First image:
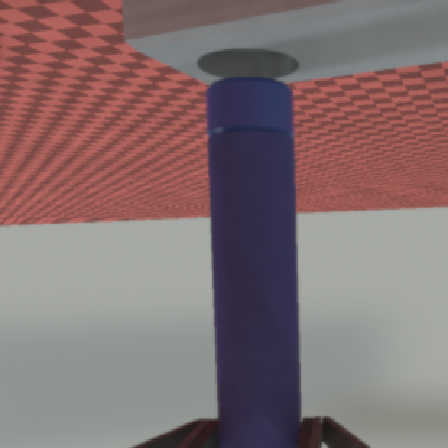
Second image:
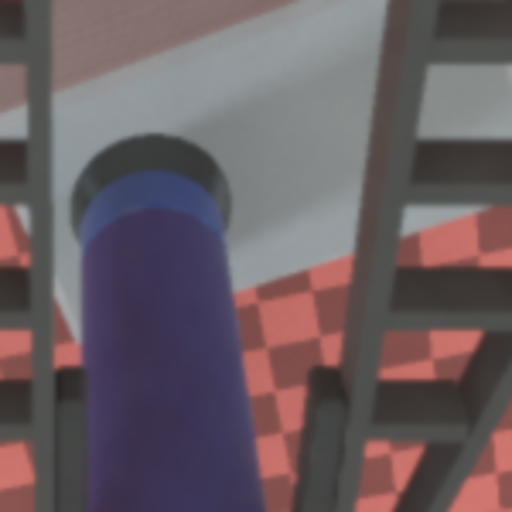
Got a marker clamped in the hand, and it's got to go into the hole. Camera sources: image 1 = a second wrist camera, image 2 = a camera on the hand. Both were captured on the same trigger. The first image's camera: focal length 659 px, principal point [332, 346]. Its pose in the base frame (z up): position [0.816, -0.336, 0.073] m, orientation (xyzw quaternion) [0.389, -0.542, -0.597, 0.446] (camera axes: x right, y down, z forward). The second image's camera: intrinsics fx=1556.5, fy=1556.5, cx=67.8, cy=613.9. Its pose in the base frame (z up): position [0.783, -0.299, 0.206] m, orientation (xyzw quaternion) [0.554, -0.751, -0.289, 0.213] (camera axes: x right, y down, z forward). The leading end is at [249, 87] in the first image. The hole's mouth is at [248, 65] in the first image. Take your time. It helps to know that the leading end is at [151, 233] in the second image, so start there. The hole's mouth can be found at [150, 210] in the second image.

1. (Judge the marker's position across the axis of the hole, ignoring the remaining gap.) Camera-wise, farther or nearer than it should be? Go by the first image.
Farther
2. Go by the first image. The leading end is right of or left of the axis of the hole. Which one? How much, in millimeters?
Right, 0.1 mm
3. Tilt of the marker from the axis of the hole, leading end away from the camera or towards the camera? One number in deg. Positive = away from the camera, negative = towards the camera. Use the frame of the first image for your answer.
0.0
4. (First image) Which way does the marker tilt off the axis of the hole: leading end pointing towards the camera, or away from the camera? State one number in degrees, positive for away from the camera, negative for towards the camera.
0.0
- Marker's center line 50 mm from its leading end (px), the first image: [257, 341]
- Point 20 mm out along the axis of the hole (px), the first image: [251, 170]
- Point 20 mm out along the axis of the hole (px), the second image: [157, 295]
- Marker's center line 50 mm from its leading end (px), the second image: [171, 486]
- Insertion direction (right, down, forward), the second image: [0.00, -0.67, 0.74]
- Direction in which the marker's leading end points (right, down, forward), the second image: [0.00, -0.67, 0.74]
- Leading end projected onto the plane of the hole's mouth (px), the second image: [150, 217]
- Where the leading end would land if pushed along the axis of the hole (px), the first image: [248, 67]
